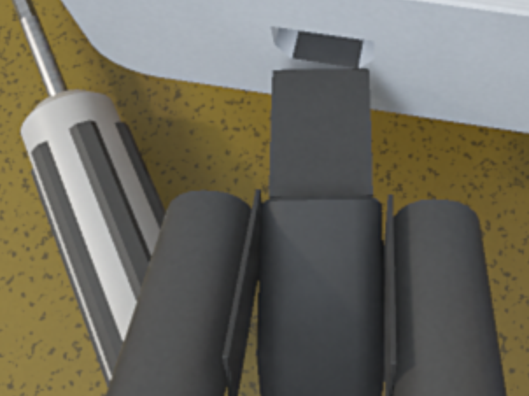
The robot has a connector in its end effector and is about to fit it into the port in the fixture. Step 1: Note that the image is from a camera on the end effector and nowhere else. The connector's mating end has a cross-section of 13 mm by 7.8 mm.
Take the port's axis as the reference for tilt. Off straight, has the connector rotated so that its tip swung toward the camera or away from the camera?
Toward the camera

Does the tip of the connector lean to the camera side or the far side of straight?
It leans to the camera side, by 4°.

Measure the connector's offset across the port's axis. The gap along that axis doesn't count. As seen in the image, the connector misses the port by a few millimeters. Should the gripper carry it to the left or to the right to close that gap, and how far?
To the left, 0.6 mm

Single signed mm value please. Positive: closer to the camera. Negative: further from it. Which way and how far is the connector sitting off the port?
-6.1

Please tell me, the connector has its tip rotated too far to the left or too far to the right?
Too far to the left.

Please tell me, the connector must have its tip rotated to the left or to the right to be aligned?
To the right.
